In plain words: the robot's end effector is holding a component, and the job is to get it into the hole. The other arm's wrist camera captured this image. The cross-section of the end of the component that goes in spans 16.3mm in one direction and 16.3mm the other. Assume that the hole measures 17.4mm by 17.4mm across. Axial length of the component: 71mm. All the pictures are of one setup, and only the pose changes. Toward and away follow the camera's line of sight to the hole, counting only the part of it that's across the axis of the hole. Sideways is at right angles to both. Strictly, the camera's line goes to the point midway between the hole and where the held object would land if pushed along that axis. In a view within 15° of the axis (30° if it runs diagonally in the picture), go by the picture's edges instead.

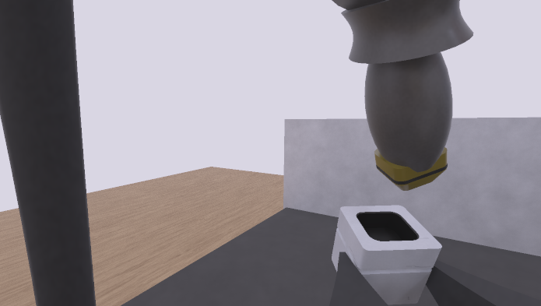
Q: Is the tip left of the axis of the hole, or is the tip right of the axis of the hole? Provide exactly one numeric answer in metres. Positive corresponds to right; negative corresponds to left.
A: 0.003
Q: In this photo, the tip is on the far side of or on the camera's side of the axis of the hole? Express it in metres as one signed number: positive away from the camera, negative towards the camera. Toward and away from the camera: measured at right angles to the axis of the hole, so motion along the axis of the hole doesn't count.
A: 0.002
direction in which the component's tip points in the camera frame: [0.35, 0.79, 0.50]

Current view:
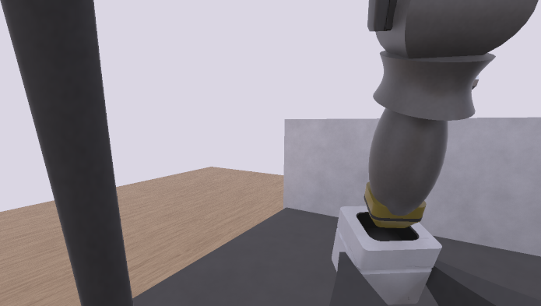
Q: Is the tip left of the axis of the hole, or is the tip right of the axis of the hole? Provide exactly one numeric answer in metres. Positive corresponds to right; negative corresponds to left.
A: 0.000
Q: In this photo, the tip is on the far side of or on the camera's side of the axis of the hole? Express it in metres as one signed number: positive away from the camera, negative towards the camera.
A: 0.000
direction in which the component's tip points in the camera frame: [0.06, 0.85, 0.53]

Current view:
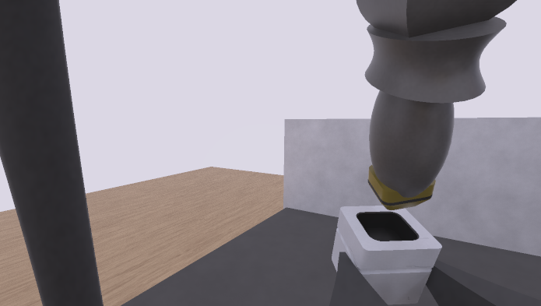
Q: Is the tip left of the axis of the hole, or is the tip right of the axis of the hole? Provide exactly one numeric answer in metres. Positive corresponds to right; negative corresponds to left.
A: 0.001
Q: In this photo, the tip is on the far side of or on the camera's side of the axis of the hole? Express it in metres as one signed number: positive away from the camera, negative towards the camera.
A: 0.002
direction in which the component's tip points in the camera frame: [0.19, 0.77, 0.61]

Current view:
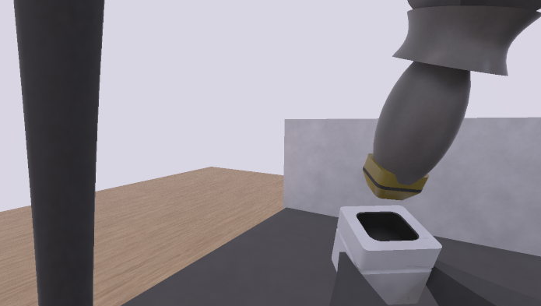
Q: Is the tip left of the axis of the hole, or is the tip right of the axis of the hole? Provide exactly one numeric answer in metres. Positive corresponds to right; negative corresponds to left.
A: -0.003
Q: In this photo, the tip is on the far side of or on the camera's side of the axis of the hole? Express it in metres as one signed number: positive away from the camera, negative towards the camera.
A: 0.003
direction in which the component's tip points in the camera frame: [-0.12, 0.84, 0.52]

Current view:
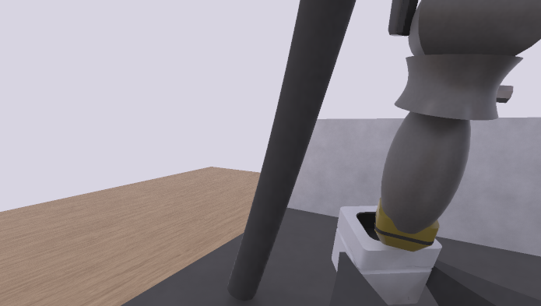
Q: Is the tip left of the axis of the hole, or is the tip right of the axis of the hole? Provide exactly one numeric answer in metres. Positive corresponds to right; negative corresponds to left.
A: 0.005
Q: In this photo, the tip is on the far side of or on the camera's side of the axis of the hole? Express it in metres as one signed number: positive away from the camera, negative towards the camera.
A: -0.010
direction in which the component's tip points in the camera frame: [-0.04, 0.90, 0.43]

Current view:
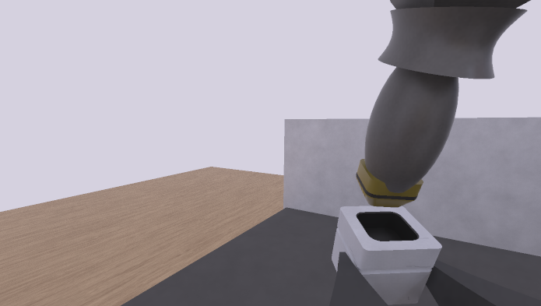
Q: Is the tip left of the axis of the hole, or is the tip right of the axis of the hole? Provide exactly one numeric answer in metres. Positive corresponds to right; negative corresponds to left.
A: -0.004
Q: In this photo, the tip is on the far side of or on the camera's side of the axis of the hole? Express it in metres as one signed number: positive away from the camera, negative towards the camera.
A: -0.003
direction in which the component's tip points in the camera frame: [-0.05, 0.84, 0.55]

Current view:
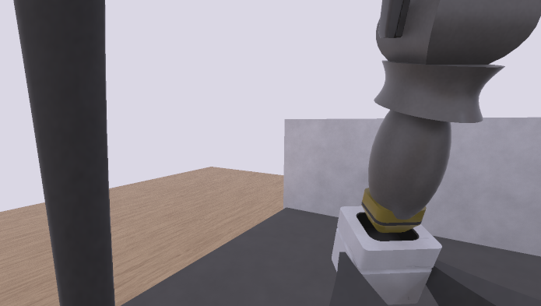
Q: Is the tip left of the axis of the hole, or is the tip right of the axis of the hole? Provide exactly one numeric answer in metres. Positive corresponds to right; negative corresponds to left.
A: 0.000
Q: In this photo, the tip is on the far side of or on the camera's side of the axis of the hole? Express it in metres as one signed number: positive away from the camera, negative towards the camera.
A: 0.000
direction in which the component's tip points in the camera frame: [-0.01, 0.88, 0.48]

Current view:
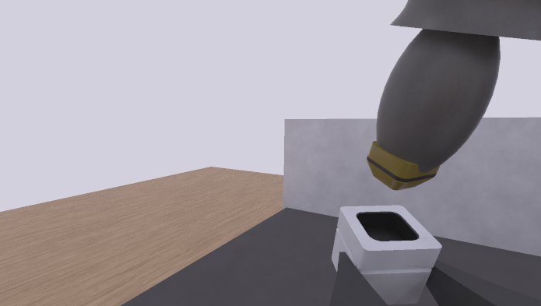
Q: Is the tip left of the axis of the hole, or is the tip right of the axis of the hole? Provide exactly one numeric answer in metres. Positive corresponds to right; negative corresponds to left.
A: -0.001
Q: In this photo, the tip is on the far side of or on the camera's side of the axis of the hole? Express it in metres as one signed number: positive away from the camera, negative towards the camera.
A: -0.002
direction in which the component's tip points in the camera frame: [-0.08, 0.82, 0.57]
